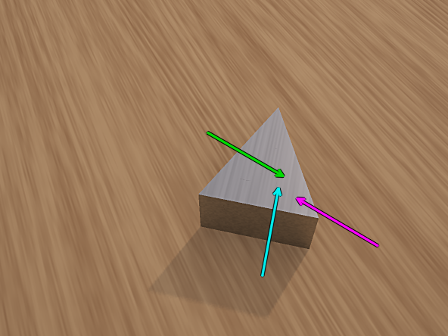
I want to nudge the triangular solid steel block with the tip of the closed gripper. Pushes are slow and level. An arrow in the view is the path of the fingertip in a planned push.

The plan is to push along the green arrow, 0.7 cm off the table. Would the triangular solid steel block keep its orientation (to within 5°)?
No.
